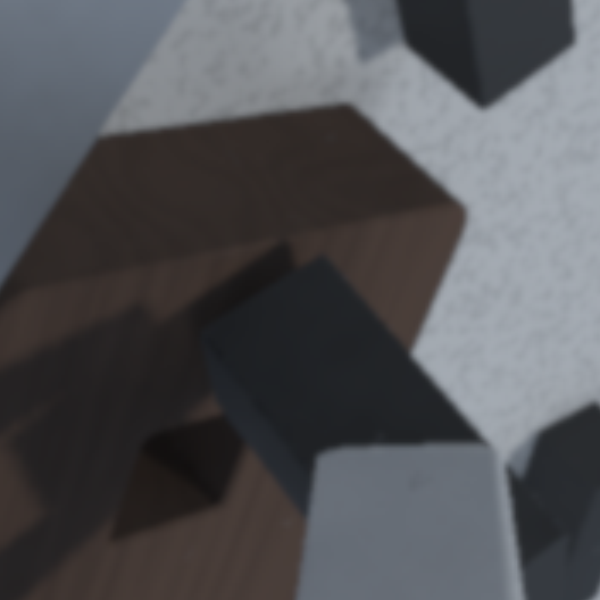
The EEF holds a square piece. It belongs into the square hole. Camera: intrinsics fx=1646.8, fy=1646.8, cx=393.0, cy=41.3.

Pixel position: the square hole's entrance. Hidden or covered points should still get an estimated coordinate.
(187,474)
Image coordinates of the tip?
(270,330)
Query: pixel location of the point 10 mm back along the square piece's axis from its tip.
(348,426)
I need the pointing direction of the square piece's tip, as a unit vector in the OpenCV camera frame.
[-0.60, -0.59, 0.54]
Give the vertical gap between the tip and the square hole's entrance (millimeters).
2.2
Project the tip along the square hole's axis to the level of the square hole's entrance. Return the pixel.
(253,311)
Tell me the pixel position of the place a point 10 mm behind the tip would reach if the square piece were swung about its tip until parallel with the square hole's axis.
(351,418)
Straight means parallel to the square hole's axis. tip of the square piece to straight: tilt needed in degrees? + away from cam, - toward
+3.9°
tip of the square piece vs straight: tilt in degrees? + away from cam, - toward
-3.9°
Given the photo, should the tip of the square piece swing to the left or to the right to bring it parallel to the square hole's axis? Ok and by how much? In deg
2.8 degrees left
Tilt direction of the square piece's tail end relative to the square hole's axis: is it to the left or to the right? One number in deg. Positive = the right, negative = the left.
-2.8
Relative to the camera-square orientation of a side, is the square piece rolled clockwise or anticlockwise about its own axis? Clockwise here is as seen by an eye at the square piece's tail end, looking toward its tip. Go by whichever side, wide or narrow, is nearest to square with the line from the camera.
clockwise
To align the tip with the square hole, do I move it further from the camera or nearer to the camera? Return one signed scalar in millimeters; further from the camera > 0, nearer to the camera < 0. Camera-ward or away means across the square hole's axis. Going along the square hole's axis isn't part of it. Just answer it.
11.6
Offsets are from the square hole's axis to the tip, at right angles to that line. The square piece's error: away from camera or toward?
Toward the camera.
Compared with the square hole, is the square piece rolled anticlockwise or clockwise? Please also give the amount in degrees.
30.3 degrees anticlockwise
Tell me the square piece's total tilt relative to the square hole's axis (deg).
4.8
